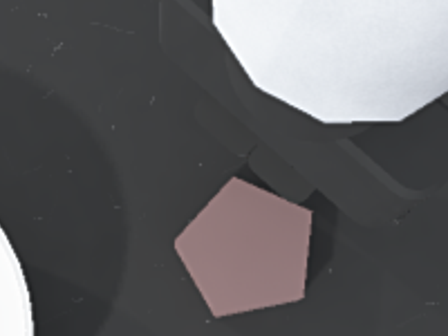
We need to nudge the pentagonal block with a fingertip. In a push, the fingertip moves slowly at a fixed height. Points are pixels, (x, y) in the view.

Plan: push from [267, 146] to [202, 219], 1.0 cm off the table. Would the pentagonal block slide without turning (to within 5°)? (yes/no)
no
